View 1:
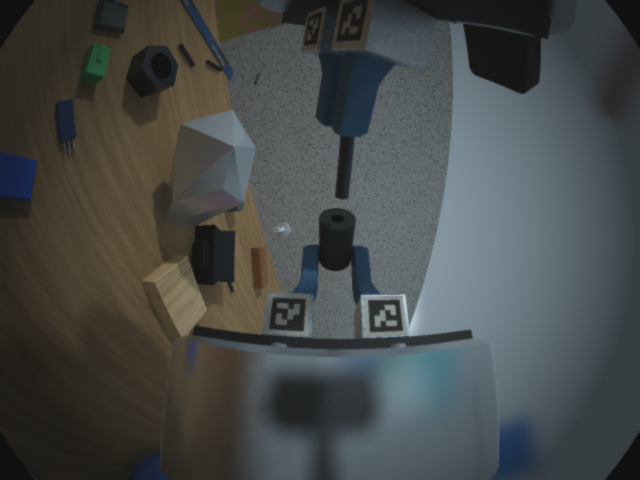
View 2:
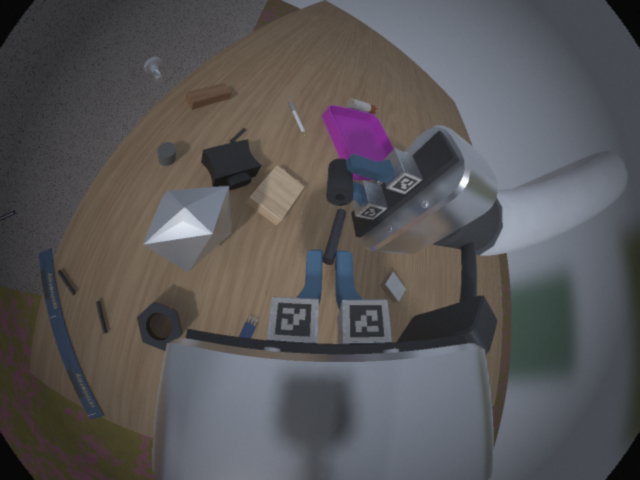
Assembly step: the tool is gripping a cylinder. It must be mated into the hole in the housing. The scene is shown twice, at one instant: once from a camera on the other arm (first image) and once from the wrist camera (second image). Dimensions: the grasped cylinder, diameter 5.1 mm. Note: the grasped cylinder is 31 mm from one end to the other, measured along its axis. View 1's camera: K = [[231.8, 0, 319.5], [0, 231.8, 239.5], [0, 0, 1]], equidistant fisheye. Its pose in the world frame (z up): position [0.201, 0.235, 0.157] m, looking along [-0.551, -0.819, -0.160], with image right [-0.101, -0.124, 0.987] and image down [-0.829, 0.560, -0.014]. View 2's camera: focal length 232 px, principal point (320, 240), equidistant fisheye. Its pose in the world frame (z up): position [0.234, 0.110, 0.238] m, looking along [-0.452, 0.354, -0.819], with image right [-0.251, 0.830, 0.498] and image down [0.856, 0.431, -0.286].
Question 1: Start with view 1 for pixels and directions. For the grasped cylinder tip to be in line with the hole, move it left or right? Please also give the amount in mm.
1.2 mm left

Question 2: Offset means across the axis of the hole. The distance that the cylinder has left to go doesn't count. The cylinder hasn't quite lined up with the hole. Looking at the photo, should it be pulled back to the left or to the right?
It should be pulled back to the left.

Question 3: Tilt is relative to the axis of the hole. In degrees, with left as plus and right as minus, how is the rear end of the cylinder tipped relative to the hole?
-2°

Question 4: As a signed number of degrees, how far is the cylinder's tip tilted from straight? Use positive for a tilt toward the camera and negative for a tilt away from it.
+13°

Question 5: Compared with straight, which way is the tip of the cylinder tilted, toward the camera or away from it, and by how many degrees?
Toward the camera, 13°
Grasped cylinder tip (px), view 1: (341, 196)
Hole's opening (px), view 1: (337, 218)
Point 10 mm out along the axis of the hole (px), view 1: (338, 197)
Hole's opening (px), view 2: (339, 197)
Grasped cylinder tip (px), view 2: (341, 212)
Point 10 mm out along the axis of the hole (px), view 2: (339, 212)
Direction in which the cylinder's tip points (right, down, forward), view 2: [0.25, -0.76, 0.60]
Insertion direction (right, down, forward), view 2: [0.07, -0.87, 0.49]
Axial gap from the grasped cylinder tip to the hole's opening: 10.6 mm
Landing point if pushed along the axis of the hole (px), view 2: (341, 196)
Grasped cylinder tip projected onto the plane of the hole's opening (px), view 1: (340, 219)

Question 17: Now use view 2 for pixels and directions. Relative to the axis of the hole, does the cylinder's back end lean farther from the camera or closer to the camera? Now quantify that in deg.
9 degrees closer

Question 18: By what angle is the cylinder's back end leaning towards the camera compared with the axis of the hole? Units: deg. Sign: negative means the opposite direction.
9
